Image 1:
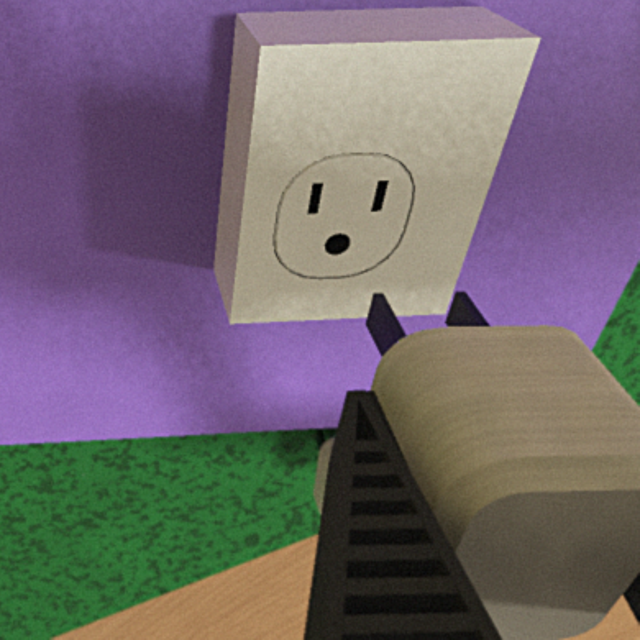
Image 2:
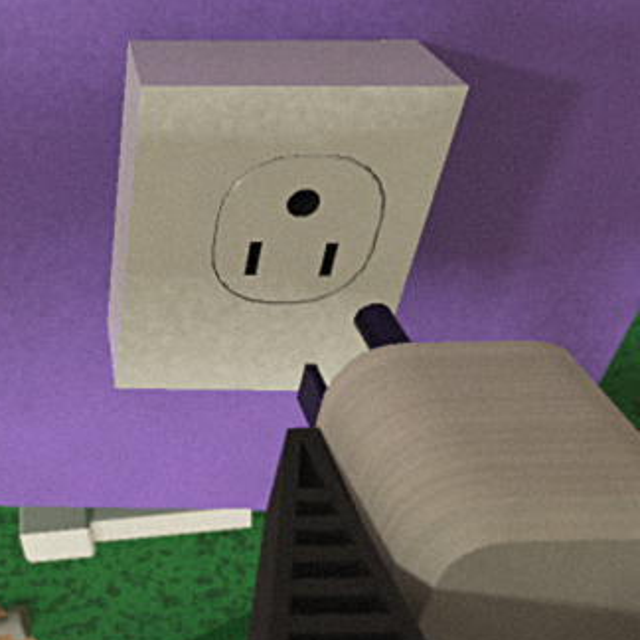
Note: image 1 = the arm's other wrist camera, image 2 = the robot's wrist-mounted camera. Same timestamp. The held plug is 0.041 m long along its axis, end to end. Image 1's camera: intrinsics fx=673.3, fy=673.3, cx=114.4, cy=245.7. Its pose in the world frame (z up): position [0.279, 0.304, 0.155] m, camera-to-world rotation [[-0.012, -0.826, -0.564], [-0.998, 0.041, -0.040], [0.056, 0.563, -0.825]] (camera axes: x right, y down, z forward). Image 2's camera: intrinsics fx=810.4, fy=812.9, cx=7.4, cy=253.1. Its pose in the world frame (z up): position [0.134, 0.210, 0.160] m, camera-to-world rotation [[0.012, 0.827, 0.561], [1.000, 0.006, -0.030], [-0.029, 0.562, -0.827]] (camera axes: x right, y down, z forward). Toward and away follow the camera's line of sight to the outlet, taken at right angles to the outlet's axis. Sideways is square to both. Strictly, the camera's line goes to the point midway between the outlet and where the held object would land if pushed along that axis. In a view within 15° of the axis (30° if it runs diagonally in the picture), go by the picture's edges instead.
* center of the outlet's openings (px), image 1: (342, 219)
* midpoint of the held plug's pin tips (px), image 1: (406, 331)
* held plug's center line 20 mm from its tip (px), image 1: (460, 428)
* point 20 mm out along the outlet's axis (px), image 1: (381, 280)
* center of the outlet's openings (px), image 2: (296, 233)
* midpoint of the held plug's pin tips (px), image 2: (360, 349)
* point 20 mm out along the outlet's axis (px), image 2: (332, 308)
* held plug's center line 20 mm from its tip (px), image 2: (426, 467)
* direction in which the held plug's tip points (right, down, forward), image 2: [-0.01, -0.56, 0.83]
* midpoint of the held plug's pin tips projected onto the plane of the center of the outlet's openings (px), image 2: (297, 225)
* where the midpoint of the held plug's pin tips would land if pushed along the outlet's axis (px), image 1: (341, 227)
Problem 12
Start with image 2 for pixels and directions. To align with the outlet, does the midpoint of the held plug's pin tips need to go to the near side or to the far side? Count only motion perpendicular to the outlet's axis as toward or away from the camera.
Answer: far side
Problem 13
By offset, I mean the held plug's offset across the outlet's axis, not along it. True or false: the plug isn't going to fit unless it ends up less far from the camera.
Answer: False
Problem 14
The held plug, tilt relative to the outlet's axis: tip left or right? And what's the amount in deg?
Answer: 2° left
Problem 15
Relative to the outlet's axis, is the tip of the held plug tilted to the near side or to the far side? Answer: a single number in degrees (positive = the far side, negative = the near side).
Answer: -1
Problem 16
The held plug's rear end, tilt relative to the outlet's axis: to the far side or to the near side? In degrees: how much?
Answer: 1° to the far side
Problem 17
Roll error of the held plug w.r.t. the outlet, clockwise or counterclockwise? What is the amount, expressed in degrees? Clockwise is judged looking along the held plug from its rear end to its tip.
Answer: 0°
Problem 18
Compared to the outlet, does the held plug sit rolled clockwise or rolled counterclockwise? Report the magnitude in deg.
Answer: 0°
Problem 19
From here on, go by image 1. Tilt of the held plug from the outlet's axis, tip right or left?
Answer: right
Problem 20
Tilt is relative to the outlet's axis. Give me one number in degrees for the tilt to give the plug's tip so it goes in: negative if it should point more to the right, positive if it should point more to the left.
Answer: +2°
